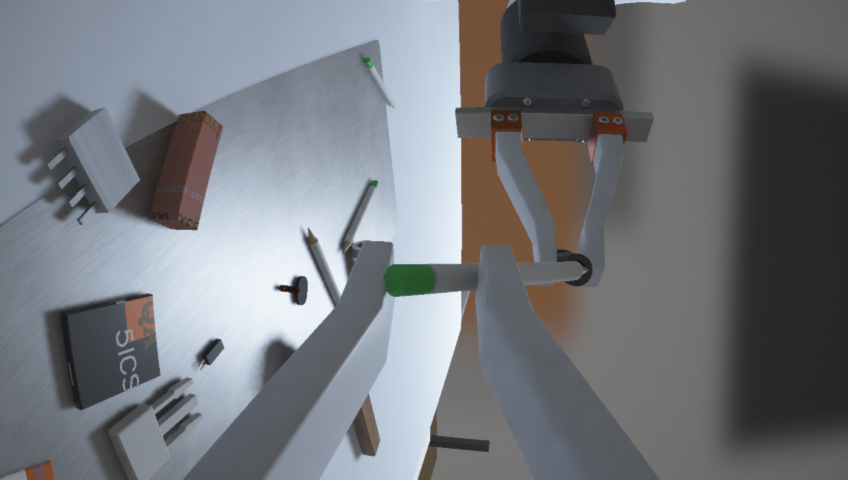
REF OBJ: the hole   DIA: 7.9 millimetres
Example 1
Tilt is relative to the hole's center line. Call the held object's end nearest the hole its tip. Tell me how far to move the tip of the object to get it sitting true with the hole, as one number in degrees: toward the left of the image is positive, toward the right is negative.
33°

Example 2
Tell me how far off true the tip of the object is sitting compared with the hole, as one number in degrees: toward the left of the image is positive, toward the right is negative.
-33°

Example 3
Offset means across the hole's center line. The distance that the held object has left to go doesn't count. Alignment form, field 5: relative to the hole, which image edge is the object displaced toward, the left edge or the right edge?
Right edge

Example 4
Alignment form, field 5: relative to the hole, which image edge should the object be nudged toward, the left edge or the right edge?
Left edge

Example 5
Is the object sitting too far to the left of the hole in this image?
No
